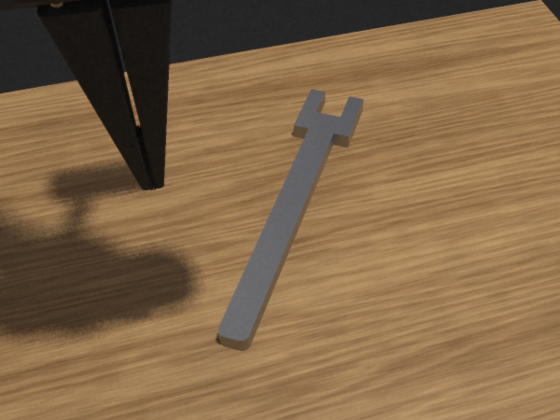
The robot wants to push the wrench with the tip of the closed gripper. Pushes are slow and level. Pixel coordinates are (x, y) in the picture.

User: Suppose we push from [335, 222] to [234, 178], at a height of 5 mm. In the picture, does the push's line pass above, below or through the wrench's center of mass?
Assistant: Below it

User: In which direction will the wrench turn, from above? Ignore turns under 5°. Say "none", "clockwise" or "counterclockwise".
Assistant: clockwise
